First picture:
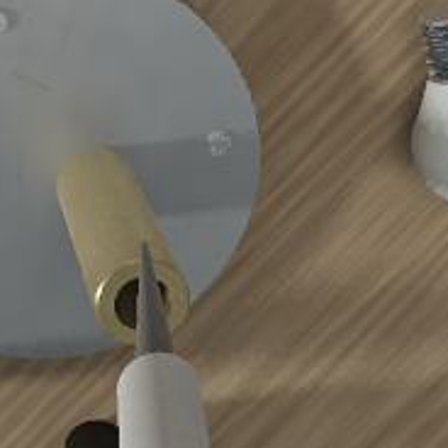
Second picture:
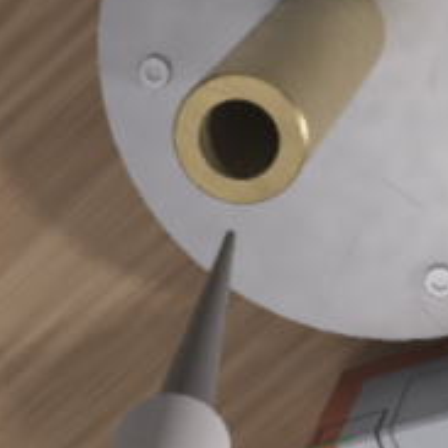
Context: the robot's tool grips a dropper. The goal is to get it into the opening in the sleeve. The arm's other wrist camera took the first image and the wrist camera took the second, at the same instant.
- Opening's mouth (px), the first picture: [143, 303]
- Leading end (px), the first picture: [144, 245]
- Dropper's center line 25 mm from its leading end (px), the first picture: [151, 313]
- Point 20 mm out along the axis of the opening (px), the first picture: [167, 365]
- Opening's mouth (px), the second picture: [238, 139]
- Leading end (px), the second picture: [231, 234]
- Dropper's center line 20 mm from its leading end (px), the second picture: [209, 312]
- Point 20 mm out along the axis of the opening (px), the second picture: [190, 197]
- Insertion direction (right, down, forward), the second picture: [0.27, -0.36, 0.89]
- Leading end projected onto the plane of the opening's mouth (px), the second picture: [233, 231]
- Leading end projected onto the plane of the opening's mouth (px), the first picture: [142, 241]
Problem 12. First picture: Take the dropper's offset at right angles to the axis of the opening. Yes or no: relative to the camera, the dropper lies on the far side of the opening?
No
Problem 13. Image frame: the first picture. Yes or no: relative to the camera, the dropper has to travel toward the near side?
No
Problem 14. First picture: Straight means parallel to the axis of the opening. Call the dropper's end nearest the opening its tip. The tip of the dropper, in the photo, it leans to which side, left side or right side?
right
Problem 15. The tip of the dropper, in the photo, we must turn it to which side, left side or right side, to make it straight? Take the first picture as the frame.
left
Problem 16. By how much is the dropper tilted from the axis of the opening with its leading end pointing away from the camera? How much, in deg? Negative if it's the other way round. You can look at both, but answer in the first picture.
5
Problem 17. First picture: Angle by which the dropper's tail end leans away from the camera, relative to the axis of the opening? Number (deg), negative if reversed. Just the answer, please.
-5
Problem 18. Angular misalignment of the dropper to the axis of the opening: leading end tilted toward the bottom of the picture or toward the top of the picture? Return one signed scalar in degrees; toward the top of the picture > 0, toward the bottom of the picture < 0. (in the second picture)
3
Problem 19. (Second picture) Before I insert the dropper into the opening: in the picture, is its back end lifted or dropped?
Dropped
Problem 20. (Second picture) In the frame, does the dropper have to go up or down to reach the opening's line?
It has to go up in the frame.
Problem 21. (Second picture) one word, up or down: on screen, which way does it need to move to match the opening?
up
